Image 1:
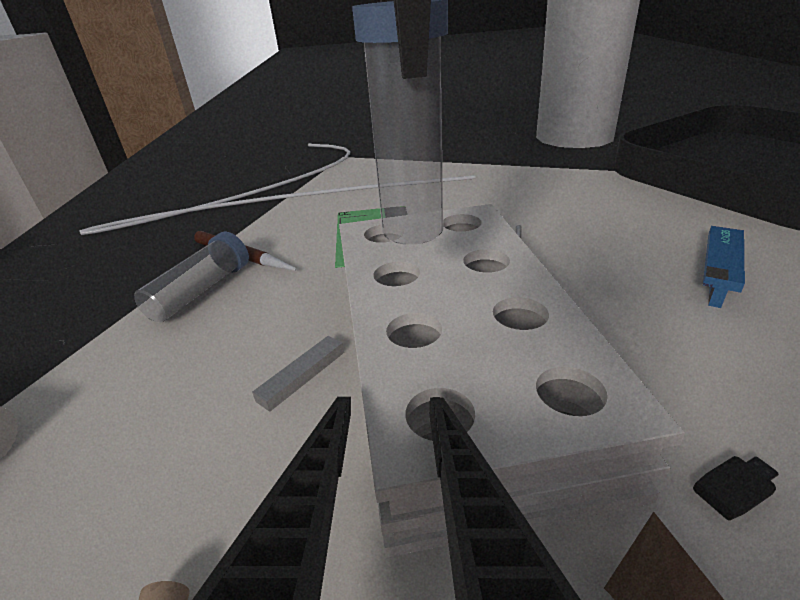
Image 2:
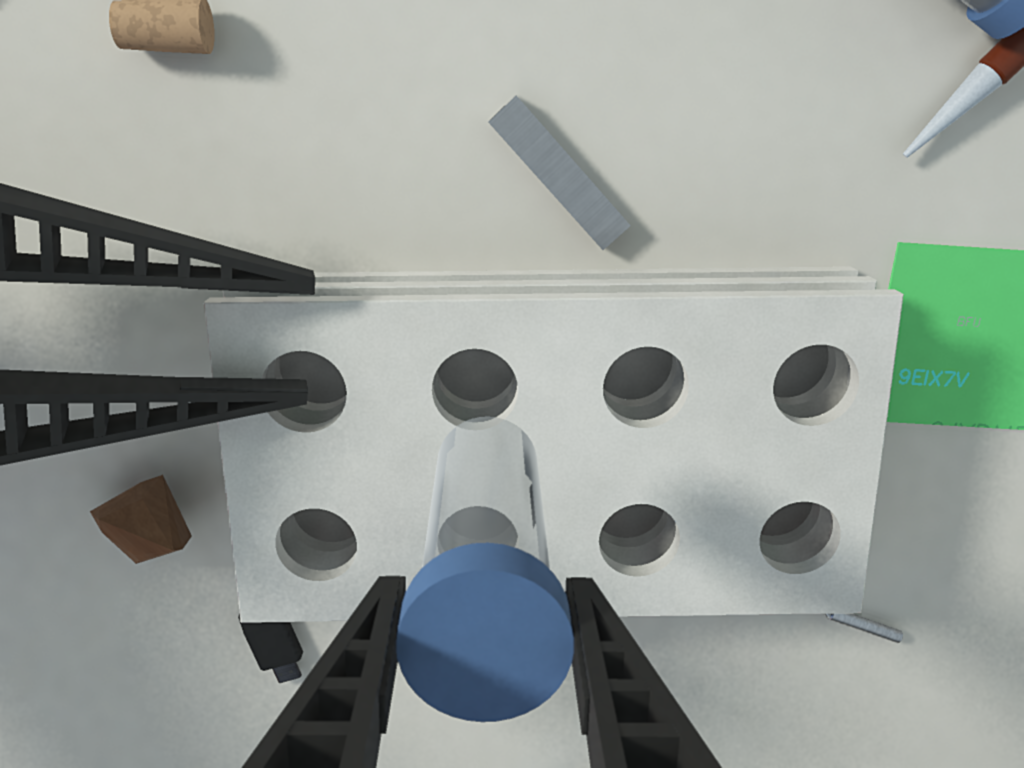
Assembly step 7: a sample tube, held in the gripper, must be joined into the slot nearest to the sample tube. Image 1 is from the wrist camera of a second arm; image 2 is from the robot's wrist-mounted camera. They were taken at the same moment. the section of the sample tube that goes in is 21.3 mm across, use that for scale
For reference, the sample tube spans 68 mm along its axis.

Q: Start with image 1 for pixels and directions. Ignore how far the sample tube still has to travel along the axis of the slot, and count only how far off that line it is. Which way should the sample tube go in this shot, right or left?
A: It should go left.
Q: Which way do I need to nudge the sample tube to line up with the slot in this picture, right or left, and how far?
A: Left, 2 mm
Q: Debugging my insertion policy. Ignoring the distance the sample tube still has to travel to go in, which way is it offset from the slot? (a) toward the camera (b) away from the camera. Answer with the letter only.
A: b
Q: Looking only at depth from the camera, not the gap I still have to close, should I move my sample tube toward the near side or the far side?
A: Toward the near side.
